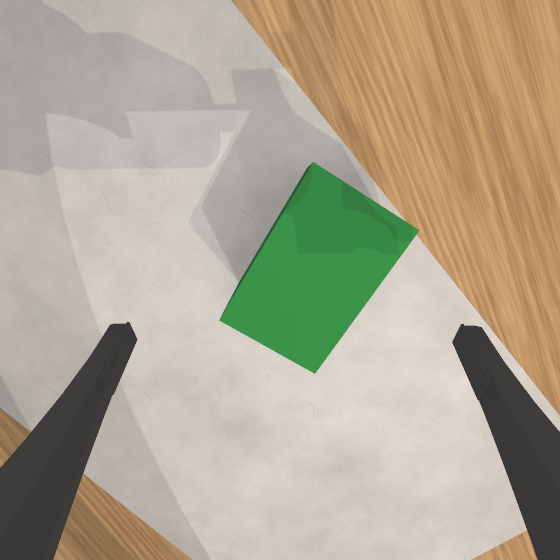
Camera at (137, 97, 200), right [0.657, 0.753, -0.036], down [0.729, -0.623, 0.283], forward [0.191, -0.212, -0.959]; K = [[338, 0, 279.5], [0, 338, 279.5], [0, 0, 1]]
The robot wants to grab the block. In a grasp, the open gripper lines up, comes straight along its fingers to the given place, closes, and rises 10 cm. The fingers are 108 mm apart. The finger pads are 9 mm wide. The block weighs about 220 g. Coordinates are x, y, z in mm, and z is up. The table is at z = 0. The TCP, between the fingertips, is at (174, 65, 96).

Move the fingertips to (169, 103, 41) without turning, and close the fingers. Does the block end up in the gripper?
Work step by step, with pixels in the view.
Open fingertips: (232, 224) and (467, 224)
Their height above the table: 41 mm
Way in: clear.
The fingers overlap it by 22 mm from their tips.
Width at the pads: 66 mm
Once gripped, the pads press on it about 10° from head-on.
Weight: about 220 g
Center of mass: (310, 261)
The pads can hold that.
Answer: Yes.
